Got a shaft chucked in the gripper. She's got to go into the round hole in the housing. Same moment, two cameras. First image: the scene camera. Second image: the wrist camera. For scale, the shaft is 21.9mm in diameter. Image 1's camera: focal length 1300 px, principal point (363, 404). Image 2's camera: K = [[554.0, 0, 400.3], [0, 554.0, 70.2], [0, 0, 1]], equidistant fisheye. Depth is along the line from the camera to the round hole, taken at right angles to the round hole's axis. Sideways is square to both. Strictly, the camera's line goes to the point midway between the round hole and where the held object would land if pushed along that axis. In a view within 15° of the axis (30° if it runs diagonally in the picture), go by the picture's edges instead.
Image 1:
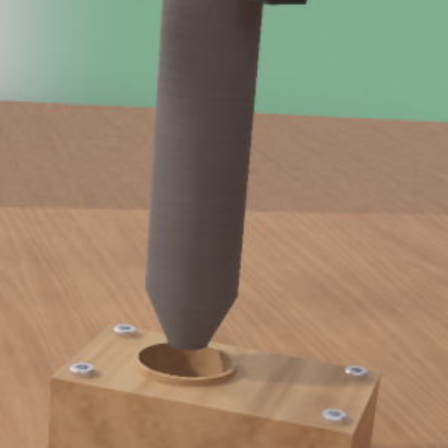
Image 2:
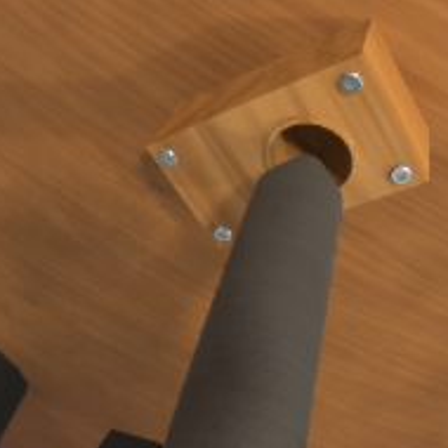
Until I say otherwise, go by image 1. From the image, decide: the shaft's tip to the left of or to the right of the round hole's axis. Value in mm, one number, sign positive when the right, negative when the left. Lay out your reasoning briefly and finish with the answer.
Tip at (187, 343), round hole at (185, 359)
Gap along the axis ≈ 4.1 mm
Pushed straight in, it lands at (186, 359)
Its miss has a component of 1.2 px to the right
Scale that way ≈ 4.19 px/mm
Offset = 1.2 / 4.19 = 0.3 mm
Answer: 0.3
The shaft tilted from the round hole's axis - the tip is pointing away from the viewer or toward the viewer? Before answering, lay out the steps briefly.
Tip at (187, 343)
50 mm back along its center line: (203, 134)
If it were straight, that would be at (204, 136)
The difference has a component of 1.7 px away from the viewer
At about 0.92 px/mm, that's 1.7 / 0.92 = 1.8 mm
Its tail end leans asin(1.8 / 50) = 2° that way, so its tip points toward the viewer
Answer: toward
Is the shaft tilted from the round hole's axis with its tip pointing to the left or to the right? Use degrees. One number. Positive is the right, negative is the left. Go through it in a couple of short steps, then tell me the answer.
Tip at (187, 343)
50 mm back along its center line: (203, 134)
If it were straight, that would be at (204, 136)
The difference has a component of 1.2 px to the left
At about 4.48 px/mm, that's 1.2 / 4.48 = 0.3 mm
Its tail end leans asin(0.3 / 50) = 0° that way
Answer: 0
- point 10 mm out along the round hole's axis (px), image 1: (188, 320)
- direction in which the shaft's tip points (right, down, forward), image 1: [-0.12, 0.93, 0.35]
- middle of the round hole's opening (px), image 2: (310, 160)
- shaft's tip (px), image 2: (306, 169)
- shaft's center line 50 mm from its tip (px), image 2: (266, 320)
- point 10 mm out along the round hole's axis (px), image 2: (303, 182)
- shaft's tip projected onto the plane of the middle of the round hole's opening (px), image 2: (309, 160)
